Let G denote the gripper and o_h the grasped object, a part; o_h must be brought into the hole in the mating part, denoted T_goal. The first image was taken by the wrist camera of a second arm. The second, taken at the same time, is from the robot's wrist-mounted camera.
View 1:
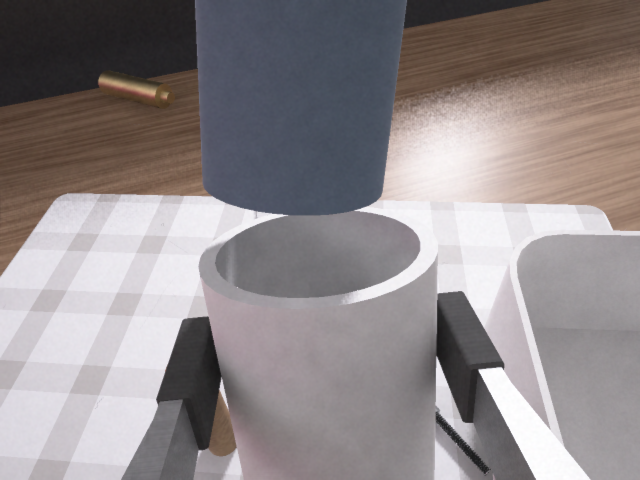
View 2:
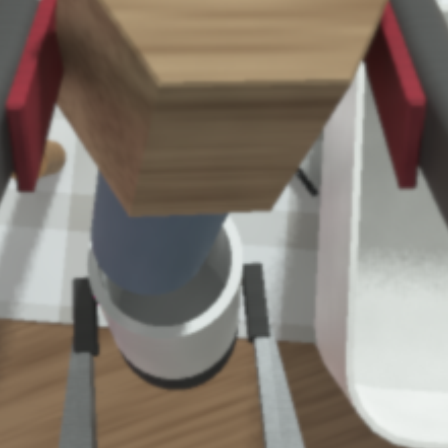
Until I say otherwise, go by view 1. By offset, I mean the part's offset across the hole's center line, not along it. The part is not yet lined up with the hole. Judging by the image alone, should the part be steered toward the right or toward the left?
Toward the right

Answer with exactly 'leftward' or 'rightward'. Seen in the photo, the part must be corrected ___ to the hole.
rightward

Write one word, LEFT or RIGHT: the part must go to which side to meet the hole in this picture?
RIGHT

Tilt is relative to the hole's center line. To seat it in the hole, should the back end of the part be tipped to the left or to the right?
left

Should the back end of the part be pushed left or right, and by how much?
Left, 9°

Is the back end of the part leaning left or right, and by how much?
Right, 9°

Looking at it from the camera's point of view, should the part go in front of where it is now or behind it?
front

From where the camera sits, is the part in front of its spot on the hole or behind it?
behind

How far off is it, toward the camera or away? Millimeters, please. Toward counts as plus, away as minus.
-3.0 mm

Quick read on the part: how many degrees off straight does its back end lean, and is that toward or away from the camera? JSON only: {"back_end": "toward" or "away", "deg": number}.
{"back_end": "toward", "deg": 2}

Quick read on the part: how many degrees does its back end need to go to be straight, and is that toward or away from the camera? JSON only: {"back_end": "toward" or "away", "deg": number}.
{"back_end": "away", "deg": 2}
